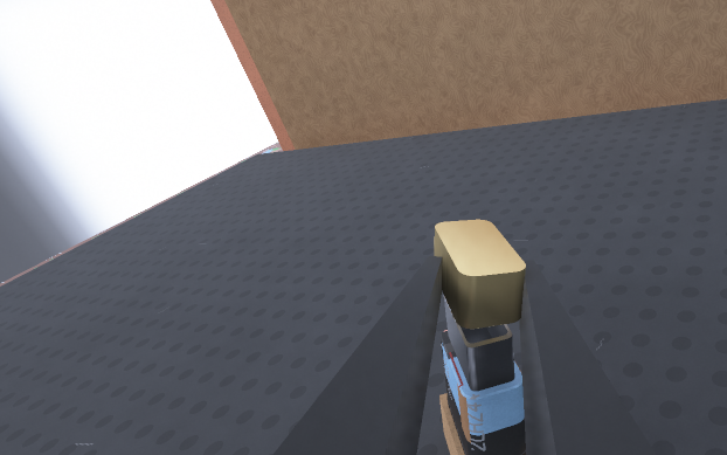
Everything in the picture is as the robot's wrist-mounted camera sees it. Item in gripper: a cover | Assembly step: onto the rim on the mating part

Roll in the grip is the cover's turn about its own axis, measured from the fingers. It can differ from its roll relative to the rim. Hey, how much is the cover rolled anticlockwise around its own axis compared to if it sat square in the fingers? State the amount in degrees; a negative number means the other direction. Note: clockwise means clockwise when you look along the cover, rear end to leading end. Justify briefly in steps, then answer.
Across its leading end, its midline runs from [444, 296] to [504, 288]
Square in the fingers, that would run from [443, 291] to [506, 293]
So it's rolled about 18° anticlockwise
Final answer: +18

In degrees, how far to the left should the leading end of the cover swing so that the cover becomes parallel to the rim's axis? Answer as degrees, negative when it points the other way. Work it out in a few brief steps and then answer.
Leading end at [475, 292]
10 mm back along its center line: [476, 266]
If it were straight, that would be at [472, 266]
The difference has a component of 3.5 px to the right
At about 3.01 px/mm, that's 3.5 / 3.01 = 1.2 mm
Its rear end leans asin(1.2 / 10) = 7° that way, so its leading end points to the left
Final answer: -7

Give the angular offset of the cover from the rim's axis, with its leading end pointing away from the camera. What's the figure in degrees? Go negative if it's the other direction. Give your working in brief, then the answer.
If it were straight, the cover would be seen about 60° from end-on
It's seen about 60° from end-on
Its rear end leans 60 - 60 = 0°
Final answer: 0

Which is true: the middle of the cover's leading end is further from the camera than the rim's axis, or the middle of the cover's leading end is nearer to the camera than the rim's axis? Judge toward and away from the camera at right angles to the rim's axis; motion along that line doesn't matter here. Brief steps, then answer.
Leading end at [475, 292], rim at [475, 313]
Gap along the axis ≈ 10.1 mm
Pushed straight on, it lands at [477, 317]
Its miss has a component of 4.2 px nearer to the camera
Scale that way ≈ 1.57 px/mm
Offset = 4.2 / 1.57 = 2.7 mm
Final answer: Nearer

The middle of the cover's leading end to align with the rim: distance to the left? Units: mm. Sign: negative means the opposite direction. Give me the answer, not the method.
+0.4

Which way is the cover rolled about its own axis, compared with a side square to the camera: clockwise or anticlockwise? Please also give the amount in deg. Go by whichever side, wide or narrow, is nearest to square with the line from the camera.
Anticlockwise, 17°

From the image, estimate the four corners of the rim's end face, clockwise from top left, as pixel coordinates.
[442, 293], [482, 284], [514, 336], [467, 349]

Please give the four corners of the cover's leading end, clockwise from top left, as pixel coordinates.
[431, 267], [486, 262], [526, 321], [460, 331]

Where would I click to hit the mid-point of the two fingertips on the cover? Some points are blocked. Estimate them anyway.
[481, 275]
